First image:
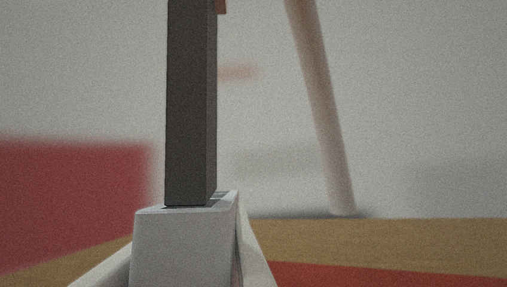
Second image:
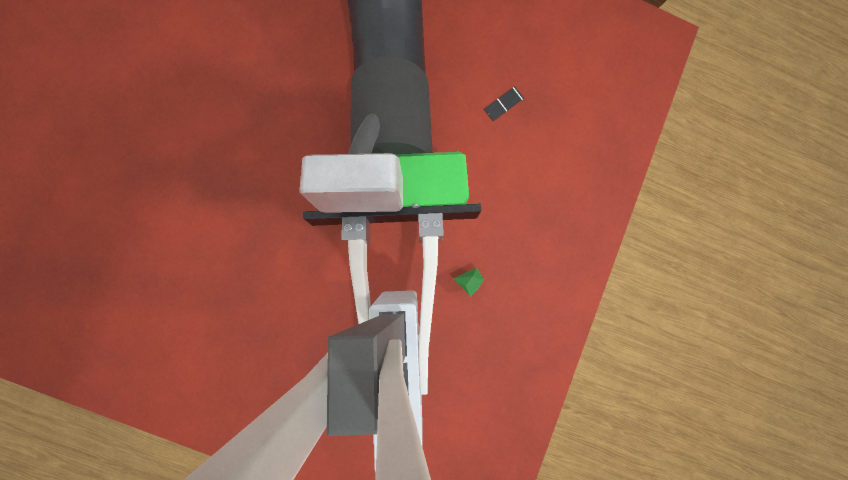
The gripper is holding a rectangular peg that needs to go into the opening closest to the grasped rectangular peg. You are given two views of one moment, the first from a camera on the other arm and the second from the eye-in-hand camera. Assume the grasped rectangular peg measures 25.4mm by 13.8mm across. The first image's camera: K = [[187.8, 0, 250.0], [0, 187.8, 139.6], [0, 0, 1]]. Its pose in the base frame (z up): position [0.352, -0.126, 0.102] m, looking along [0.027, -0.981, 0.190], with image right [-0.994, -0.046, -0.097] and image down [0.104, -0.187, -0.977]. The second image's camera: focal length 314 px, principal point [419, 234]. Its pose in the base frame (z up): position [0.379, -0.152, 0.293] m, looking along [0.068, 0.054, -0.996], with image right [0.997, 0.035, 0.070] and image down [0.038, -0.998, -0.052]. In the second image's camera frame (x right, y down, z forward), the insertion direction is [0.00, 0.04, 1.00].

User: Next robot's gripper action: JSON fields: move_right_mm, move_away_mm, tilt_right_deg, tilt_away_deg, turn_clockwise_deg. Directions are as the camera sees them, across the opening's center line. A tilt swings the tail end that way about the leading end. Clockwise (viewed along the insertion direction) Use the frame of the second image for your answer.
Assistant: {"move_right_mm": -0.5, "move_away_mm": 0.1, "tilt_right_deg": 4, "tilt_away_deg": 8, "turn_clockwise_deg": 0}
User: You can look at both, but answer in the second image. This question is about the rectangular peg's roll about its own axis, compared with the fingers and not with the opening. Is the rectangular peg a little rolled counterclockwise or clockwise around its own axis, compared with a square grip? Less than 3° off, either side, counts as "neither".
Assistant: neither
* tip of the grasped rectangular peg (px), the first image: [195, 197]
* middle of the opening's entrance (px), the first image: [196, 202]
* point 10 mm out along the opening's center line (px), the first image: [196, 177]
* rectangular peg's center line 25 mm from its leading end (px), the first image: [195, 135]
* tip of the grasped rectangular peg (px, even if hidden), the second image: [393, 335]
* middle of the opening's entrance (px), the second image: [393, 334]
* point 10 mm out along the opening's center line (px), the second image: [391, 339]
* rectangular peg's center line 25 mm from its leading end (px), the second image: [388, 340]
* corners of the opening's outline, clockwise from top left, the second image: [378, 312], [405, 310], [407, 356], [380, 357]
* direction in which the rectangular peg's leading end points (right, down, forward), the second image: [0.02, 0.19, 0.98]
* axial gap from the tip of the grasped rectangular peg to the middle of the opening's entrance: 2.1 mm
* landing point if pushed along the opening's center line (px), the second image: [393, 334]
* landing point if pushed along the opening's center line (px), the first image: [194, 202]
